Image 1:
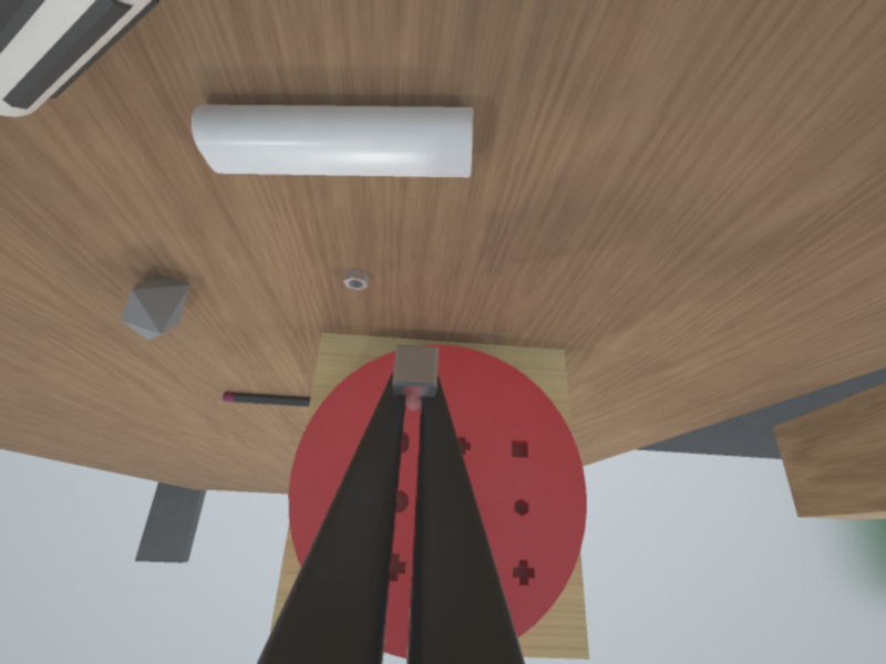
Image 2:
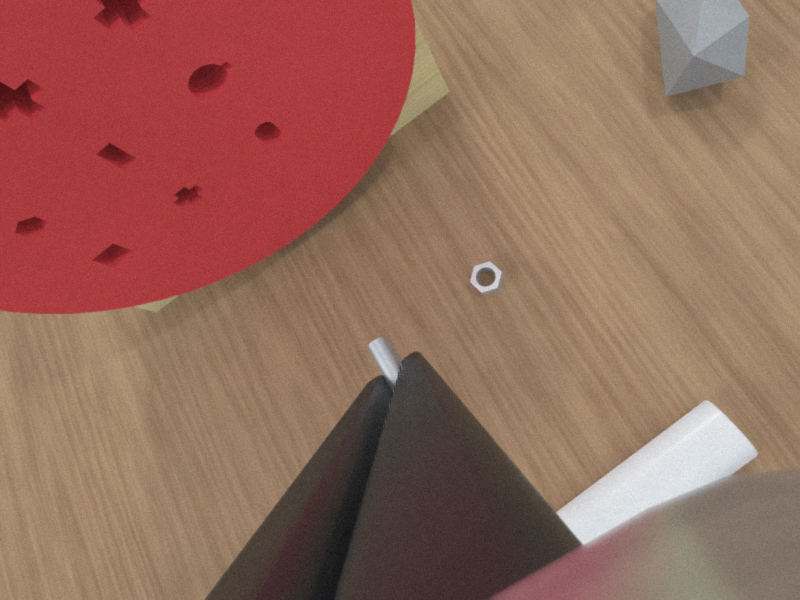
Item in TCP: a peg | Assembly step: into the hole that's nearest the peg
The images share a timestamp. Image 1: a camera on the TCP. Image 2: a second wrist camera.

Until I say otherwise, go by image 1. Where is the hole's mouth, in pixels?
(403, 442)
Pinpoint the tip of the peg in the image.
(413, 398)
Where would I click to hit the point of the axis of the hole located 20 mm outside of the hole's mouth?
(403, 434)
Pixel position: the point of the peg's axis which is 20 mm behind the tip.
(414, 381)
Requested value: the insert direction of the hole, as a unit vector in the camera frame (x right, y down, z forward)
[-0.08, 0.41, 0.91]
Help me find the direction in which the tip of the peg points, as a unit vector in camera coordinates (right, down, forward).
[-0.08, 0.41, 0.91]
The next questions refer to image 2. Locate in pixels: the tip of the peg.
(378, 342)
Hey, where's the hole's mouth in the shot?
(268, 133)
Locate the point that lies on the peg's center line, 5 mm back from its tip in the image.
(388, 359)
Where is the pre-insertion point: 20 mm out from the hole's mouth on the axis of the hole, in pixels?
(299, 185)
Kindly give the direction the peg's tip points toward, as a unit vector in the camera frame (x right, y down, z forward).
[-0.49, -0.80, 0.34]
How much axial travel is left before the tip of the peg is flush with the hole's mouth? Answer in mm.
68.7 mm
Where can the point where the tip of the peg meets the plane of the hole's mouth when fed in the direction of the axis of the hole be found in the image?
(265, 147)
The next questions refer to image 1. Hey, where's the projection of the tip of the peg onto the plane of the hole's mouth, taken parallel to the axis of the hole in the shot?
(411, 435)
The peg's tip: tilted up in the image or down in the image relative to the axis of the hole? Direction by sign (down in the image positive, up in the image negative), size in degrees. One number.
0
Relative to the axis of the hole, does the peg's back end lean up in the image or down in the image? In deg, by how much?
0°
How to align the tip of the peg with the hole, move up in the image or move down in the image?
down
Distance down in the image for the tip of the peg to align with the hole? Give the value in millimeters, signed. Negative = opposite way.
3.4
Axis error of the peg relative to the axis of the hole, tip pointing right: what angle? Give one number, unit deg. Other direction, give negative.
0
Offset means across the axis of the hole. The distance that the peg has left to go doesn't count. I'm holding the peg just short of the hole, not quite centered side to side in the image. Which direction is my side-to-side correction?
Leftward.
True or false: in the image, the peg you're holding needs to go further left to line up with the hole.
True
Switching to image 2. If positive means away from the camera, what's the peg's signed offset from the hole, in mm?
+4.4 mm
